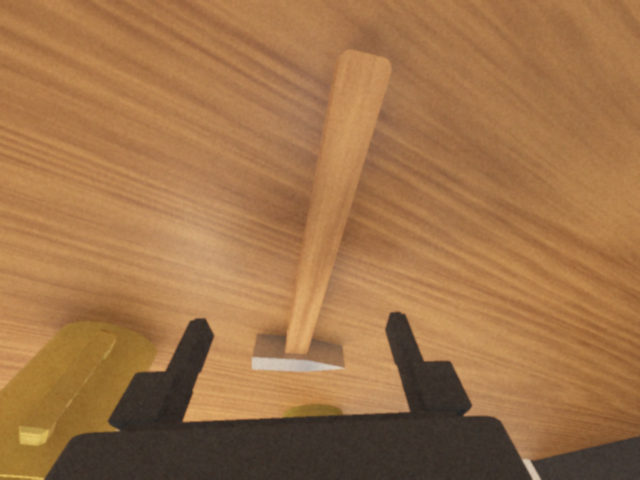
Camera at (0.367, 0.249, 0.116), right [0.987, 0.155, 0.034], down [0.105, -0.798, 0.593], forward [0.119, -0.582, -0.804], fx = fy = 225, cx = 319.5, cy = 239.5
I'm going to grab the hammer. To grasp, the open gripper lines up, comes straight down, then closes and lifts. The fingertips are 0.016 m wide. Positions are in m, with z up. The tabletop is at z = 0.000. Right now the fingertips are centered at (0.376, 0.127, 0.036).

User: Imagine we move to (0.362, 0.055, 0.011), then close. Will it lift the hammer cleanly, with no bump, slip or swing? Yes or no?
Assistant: Yes
